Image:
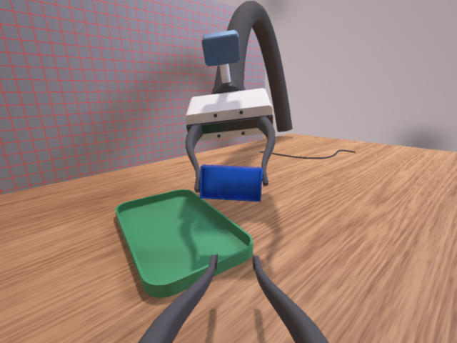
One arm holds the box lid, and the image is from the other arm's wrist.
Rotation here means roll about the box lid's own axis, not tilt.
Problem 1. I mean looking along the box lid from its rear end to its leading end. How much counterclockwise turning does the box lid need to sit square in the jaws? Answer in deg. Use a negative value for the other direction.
-9
